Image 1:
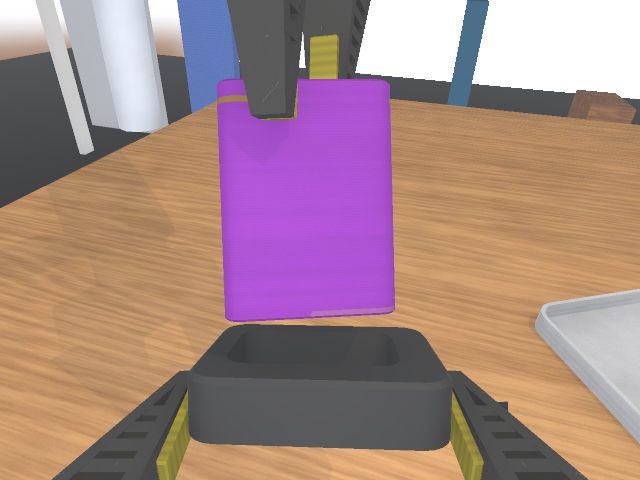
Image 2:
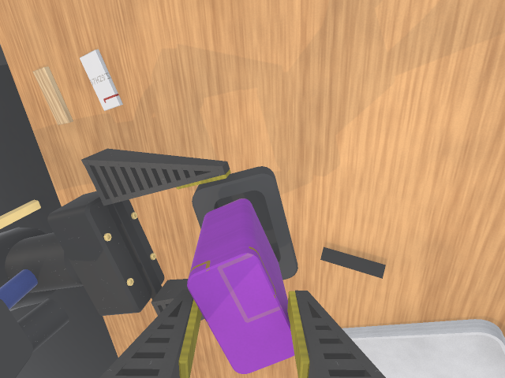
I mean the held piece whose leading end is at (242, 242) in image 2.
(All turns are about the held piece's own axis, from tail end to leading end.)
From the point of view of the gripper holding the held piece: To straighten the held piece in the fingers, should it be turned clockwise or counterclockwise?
Clockwise
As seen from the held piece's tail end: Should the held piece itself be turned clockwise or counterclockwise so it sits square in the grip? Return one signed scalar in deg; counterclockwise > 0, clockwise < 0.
-24.3
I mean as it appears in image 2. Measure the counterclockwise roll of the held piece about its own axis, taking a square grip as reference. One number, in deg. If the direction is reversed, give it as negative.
+24.3
